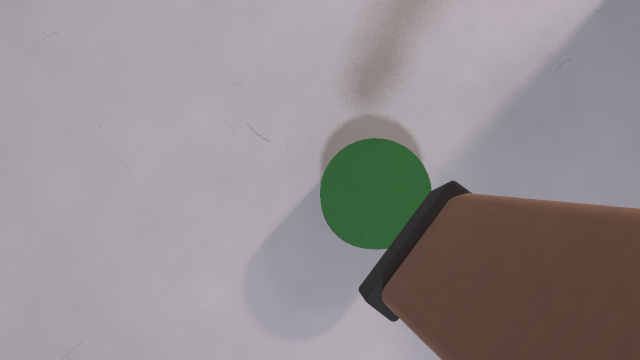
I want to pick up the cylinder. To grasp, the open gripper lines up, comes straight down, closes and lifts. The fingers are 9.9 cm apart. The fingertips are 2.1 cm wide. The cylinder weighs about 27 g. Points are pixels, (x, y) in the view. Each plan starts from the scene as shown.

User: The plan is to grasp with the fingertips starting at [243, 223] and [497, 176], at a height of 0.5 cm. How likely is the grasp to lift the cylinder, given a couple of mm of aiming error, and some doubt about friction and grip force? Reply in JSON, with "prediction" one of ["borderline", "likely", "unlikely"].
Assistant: {"prediction": "likely"}

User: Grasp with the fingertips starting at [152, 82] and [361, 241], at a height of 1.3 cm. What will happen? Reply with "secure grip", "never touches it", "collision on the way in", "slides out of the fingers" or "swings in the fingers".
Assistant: collision on the way in

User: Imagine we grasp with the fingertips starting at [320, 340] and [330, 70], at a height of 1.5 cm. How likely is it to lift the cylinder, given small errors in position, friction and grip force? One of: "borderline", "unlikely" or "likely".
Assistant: borderline

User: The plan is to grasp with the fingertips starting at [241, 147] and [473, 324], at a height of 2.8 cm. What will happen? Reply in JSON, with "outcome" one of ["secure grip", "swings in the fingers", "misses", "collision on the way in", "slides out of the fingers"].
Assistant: {"outcome": "misses"}

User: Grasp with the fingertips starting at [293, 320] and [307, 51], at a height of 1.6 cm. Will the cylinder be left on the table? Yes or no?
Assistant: Yes

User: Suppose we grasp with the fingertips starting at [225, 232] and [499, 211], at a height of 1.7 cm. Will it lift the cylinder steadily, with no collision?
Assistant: Yes

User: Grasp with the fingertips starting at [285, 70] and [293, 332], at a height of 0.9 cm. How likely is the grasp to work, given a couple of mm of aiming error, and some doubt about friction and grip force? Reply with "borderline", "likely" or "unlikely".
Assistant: unlikely

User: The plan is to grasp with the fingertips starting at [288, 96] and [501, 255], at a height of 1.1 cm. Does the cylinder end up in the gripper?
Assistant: Yes.

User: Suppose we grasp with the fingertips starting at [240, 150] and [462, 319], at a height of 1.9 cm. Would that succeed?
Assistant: Yes

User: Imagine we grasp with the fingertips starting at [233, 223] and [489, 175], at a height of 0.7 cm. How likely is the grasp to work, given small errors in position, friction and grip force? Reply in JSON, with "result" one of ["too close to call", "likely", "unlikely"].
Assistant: {"result": "likely"}
